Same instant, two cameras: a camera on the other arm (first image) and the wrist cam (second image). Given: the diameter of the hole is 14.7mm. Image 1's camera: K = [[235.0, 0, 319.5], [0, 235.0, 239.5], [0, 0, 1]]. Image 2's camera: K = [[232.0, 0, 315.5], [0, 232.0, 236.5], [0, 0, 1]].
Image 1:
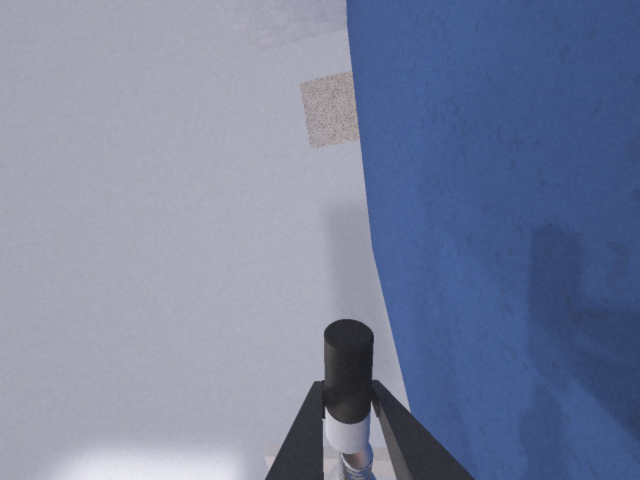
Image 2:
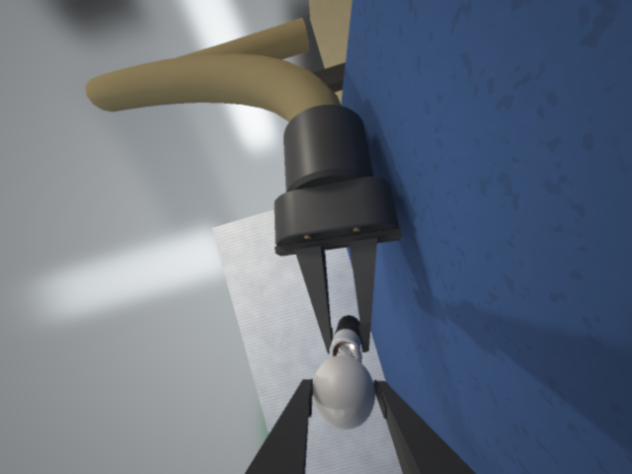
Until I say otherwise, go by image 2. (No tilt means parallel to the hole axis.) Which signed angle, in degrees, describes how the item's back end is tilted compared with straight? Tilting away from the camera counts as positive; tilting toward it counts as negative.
+2°
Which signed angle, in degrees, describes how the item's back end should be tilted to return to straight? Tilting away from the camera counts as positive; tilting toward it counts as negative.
-2°
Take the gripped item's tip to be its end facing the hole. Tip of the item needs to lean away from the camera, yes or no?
Yes
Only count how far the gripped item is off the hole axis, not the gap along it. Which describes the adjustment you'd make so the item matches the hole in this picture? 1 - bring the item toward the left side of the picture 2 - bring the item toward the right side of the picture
1
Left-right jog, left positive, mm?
2.8 mm
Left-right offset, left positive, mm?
-2.8 mm
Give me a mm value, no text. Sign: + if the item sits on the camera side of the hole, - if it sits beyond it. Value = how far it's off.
3.4
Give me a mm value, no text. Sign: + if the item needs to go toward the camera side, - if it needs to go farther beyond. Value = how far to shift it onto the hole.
-3.4
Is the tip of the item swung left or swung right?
It's swung right.
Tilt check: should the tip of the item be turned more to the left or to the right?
left
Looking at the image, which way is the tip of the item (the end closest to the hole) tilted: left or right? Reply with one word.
right
